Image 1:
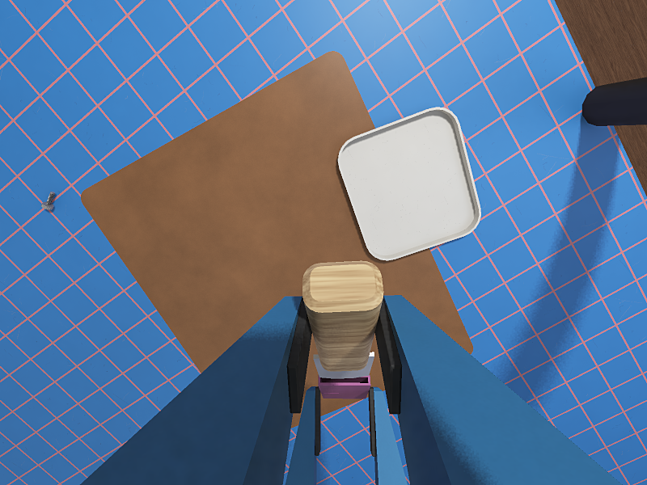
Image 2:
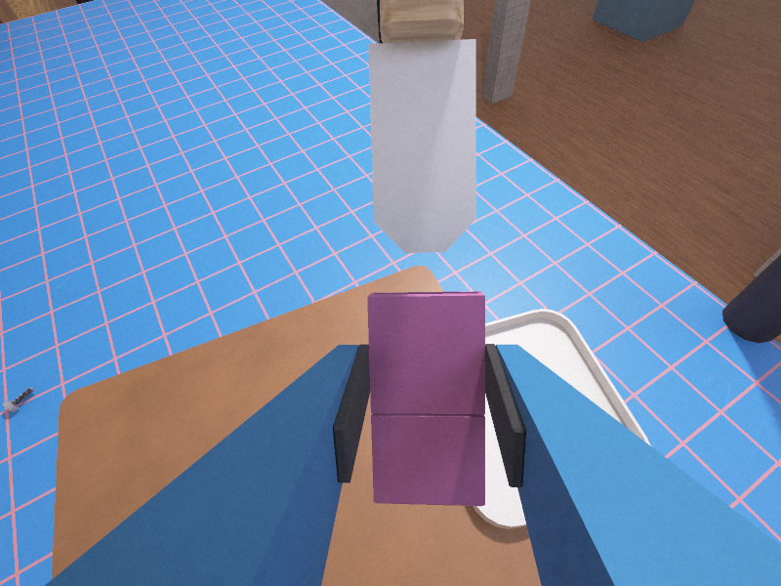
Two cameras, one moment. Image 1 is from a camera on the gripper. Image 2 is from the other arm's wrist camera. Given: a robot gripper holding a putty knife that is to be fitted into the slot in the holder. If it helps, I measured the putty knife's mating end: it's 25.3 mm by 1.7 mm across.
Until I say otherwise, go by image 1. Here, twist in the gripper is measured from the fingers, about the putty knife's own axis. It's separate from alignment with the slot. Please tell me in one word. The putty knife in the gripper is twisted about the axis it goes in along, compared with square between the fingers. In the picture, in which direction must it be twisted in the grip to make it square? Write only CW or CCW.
CW
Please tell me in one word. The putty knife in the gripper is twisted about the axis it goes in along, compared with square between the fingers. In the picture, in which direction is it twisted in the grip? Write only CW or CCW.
CCW
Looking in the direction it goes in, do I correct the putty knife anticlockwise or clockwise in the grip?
clockwise
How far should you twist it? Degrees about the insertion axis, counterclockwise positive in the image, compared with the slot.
-2
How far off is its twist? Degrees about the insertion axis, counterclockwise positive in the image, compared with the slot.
+2
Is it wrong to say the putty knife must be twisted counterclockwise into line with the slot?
Yes
